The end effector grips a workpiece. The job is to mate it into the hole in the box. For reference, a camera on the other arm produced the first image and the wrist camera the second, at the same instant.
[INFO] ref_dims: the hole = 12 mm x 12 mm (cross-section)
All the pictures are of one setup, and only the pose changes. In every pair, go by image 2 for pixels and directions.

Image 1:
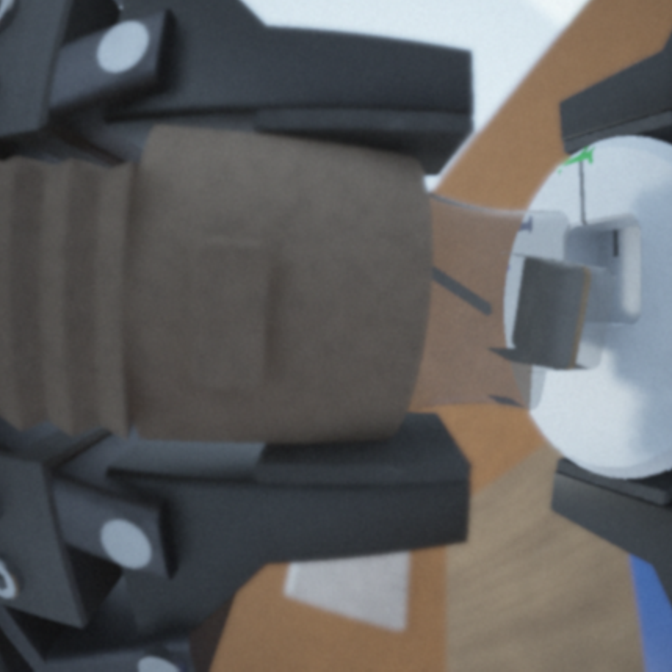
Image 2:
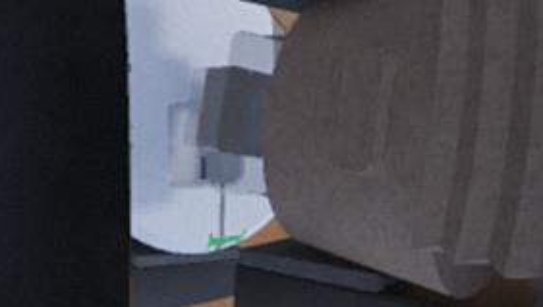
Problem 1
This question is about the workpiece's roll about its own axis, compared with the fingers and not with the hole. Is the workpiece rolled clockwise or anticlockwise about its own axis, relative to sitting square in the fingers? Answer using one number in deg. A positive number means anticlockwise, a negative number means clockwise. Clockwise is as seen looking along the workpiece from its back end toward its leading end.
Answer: -9

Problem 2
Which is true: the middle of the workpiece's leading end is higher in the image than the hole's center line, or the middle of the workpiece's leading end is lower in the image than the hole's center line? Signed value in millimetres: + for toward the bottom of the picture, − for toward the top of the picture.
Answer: -4.5

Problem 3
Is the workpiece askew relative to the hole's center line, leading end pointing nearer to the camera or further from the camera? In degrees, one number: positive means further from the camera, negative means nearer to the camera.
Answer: -2
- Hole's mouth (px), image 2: (207, 143)
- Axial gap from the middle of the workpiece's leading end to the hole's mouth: 3.1 mm

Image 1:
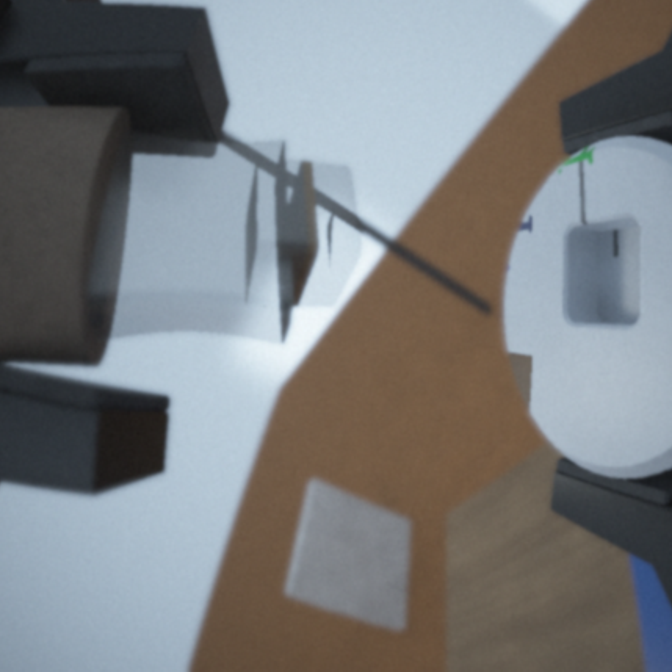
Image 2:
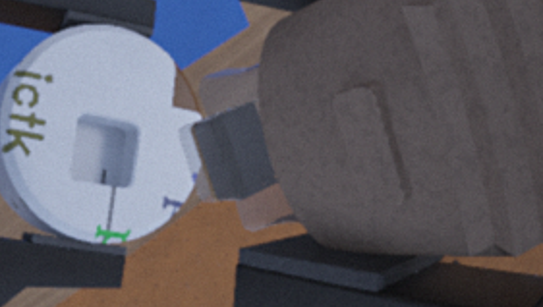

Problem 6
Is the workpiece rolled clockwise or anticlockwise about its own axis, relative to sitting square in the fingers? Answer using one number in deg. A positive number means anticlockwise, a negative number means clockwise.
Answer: 18

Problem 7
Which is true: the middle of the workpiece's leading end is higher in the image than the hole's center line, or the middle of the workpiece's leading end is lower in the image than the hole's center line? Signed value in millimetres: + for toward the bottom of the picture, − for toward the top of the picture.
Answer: 4.1

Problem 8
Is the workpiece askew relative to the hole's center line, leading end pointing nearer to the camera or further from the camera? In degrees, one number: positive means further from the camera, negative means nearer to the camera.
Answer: 0
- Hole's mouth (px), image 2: (105, 150)
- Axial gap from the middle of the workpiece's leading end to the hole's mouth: 28.6 mm

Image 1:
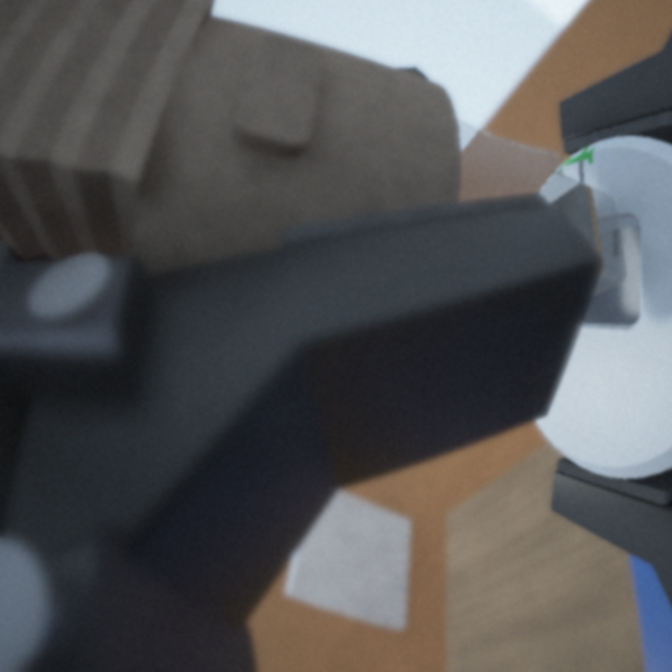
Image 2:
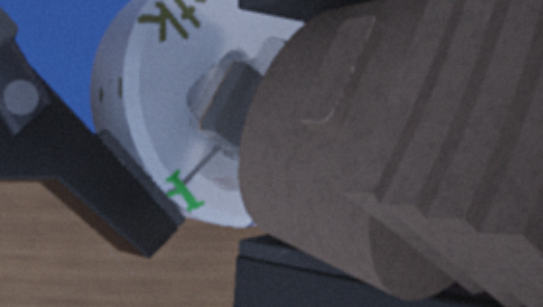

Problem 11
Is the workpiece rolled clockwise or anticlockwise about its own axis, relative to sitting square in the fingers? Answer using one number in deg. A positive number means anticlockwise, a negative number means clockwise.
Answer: -31

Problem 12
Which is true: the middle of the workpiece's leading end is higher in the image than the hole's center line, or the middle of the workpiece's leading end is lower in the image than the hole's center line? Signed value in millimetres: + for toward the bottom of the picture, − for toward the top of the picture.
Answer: 1.2

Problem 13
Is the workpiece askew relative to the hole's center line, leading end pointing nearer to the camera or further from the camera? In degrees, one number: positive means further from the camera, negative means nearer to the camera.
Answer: 7
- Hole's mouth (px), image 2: (235, 102)
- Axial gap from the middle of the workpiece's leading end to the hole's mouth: 1.8 mm

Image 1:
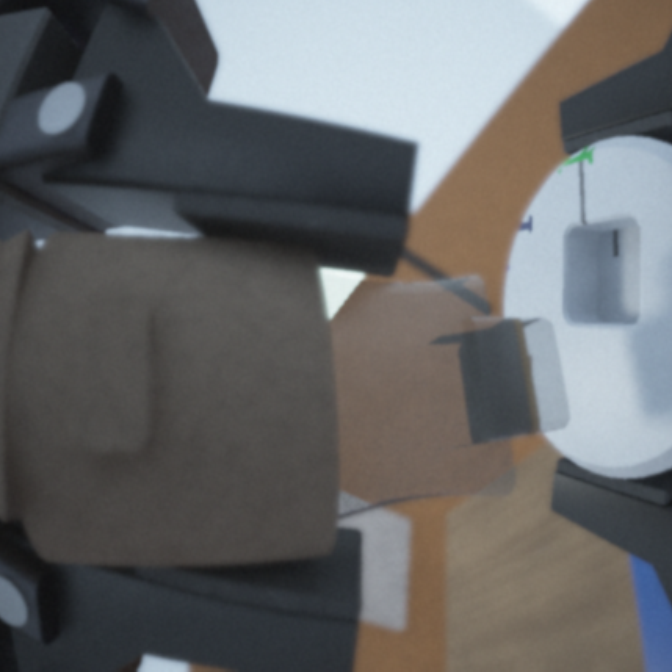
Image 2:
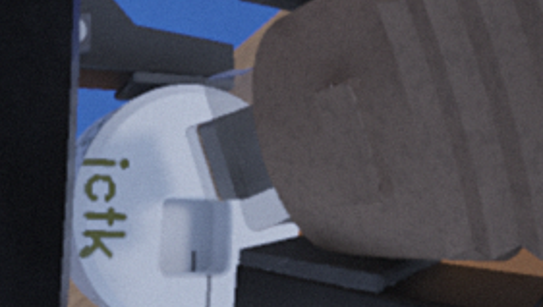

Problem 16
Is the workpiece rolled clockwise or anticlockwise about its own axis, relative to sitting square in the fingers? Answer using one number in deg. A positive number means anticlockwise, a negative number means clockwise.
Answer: 16

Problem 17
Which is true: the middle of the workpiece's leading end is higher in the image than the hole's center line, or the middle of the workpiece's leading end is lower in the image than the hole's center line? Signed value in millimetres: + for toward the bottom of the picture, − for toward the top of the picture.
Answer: -11.7

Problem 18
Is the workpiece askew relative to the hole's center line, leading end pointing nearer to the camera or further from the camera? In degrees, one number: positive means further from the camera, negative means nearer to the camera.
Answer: 0
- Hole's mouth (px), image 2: (196, 236)
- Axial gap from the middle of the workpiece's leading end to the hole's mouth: 10.8 mm

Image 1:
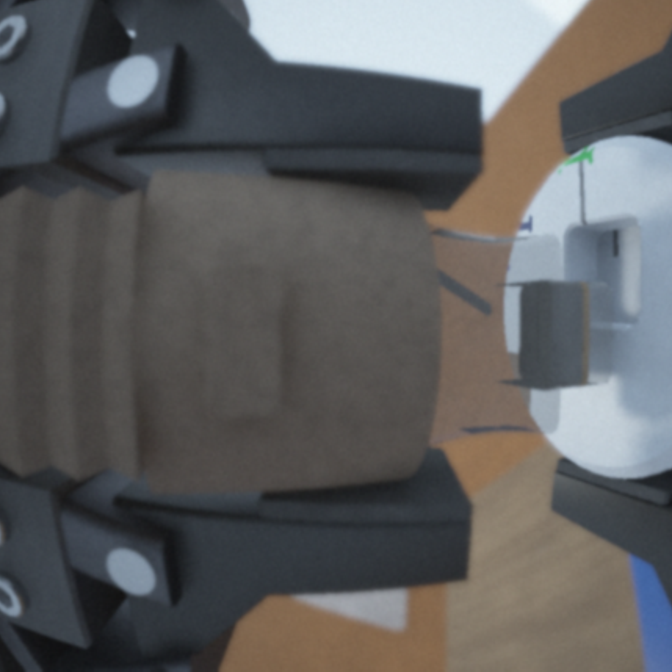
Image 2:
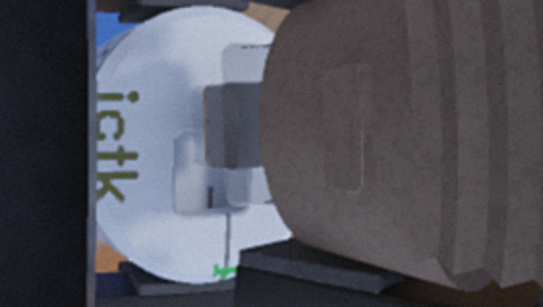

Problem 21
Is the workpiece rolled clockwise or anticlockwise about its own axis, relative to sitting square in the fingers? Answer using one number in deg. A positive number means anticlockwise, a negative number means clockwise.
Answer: 2

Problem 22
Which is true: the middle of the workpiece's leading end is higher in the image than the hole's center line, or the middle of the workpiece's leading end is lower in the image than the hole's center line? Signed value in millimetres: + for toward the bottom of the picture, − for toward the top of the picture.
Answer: -6.9

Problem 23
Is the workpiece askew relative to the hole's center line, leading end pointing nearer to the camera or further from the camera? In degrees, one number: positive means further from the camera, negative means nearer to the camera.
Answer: 0
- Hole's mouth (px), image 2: (213, 173)
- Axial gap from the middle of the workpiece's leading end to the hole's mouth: 2.5 mm

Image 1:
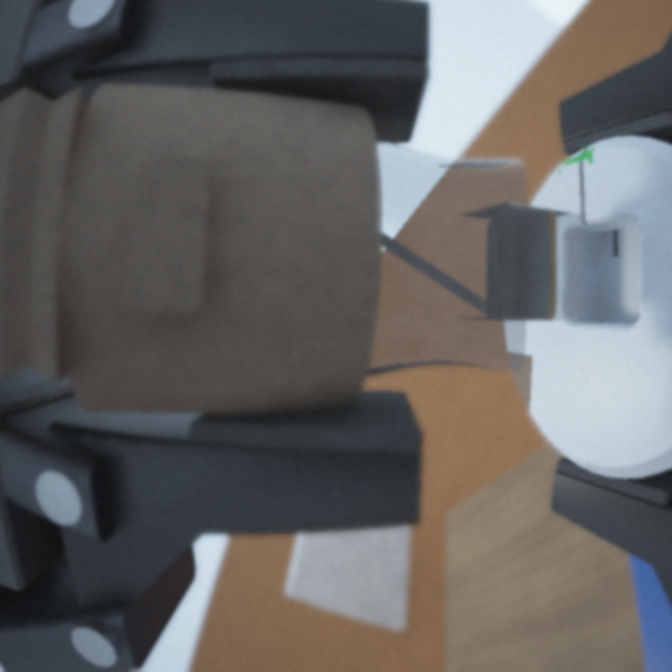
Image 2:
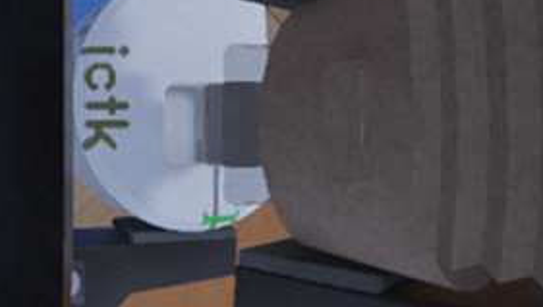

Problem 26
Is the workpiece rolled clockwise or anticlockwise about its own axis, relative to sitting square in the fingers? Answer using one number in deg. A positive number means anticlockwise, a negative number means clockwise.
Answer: 0

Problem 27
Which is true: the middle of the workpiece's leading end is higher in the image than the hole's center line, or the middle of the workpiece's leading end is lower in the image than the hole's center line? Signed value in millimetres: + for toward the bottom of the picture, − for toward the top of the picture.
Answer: 0.0

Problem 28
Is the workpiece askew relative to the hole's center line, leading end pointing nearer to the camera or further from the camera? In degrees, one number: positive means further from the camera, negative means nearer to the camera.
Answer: 0
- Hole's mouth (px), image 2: (201, 124)
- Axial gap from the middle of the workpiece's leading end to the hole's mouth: 7.5 mm
